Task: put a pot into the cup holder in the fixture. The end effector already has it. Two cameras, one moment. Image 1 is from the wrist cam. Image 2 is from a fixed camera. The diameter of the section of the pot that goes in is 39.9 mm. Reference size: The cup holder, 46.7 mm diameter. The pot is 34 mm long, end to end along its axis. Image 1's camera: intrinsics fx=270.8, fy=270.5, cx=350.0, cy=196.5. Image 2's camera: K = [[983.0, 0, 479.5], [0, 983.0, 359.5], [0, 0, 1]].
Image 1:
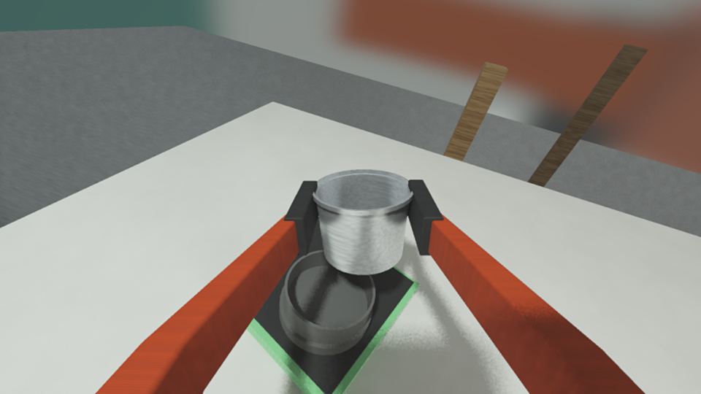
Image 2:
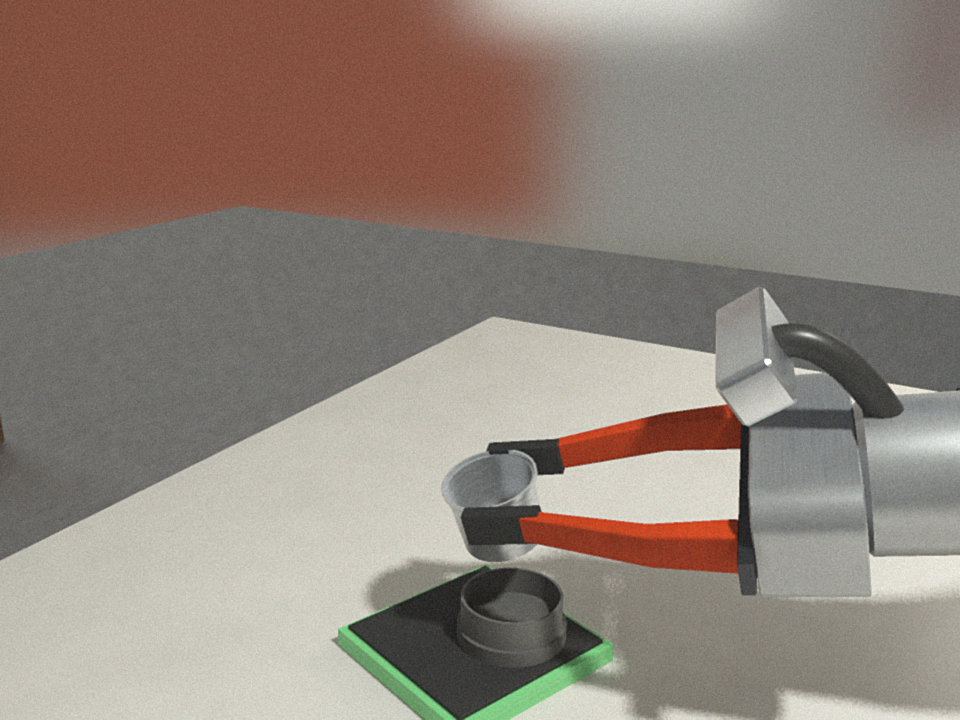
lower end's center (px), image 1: x=362, y=247
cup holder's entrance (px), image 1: x=331, y=284
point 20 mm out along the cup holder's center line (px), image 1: x=337, y=261
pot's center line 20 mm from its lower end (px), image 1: x=362, y=213
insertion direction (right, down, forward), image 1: [-0.19, 0.78, 0.59]
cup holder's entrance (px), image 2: x=512, y=594
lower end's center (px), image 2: x=504, y=534
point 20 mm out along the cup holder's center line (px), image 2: x=512, y=557
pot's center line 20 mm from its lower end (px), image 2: x=495, y=501
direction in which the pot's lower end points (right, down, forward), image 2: [0.23, 0.85, 0.47]
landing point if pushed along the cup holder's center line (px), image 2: x=503, y=579
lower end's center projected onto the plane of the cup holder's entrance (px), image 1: x=353, y=277

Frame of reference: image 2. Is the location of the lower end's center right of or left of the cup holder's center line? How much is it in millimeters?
4.1 mm left

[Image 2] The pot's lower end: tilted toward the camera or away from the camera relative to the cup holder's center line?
away

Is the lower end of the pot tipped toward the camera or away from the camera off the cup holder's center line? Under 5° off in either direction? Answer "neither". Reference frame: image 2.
away

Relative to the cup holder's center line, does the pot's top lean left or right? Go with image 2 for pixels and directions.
left

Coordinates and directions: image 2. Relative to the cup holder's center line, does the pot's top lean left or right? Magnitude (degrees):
13° left

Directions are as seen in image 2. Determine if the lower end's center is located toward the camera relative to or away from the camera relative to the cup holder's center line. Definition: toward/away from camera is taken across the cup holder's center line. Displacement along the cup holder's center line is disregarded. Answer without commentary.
away

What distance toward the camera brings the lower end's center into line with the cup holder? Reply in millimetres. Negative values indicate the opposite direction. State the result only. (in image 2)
13.2

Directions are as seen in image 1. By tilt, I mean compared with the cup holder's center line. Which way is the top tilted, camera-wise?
Away from the camera.

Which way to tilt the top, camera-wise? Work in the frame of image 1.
Toward the camera.
